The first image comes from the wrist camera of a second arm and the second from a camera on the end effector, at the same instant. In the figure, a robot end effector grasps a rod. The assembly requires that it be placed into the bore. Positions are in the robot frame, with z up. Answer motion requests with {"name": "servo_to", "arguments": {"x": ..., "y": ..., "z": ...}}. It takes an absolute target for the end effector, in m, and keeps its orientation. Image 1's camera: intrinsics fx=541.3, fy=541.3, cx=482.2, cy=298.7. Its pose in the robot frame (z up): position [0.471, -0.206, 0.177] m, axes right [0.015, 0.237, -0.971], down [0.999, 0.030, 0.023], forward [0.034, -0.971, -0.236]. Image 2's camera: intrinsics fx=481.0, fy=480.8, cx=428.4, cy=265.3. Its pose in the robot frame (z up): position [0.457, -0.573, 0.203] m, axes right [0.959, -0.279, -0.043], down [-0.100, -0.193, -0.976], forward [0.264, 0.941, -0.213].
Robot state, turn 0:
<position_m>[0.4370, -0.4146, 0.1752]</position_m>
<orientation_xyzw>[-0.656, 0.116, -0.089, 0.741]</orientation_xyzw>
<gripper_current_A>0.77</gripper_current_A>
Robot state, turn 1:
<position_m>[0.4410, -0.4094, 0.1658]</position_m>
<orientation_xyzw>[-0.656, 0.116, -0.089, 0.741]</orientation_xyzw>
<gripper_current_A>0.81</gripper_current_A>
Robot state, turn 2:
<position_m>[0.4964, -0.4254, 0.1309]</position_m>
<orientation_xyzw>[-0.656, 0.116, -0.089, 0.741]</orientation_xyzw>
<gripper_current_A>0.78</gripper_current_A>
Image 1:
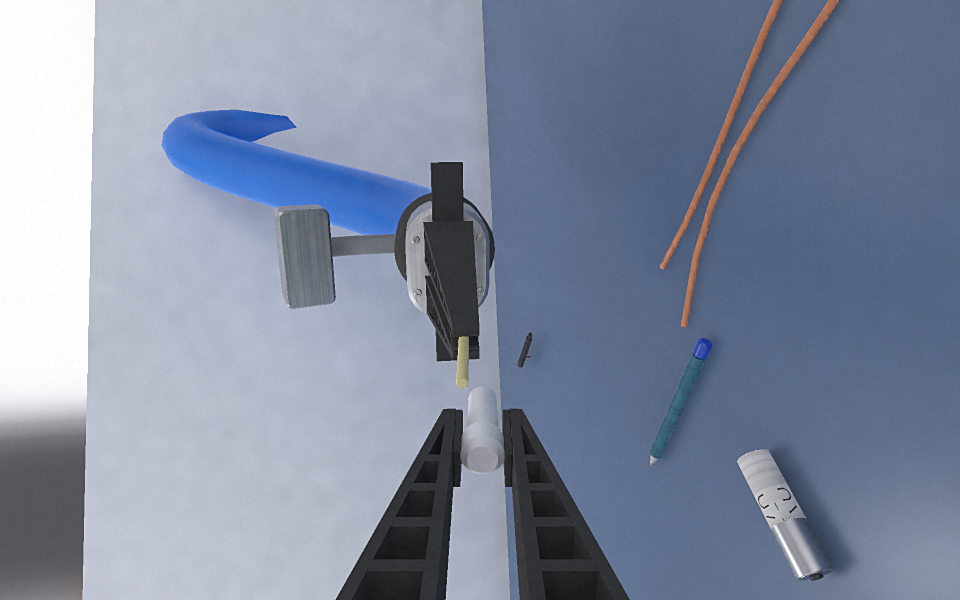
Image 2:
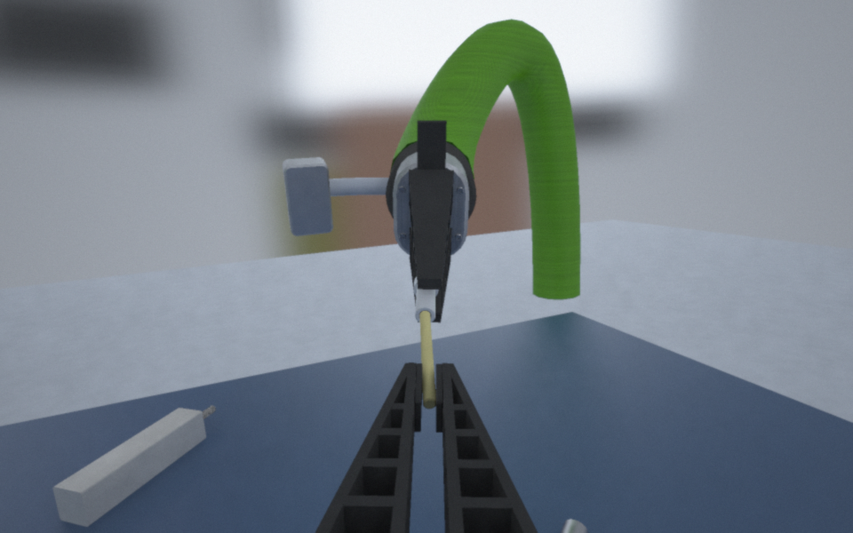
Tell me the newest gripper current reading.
0.78 A

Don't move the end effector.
{"name": "servo_to", "arguments": {"x": 0.4964, "y": -0.4254, "z": 0.1309}}

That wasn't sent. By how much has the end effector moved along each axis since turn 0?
[0.0594, -0.0108, -0.0443]
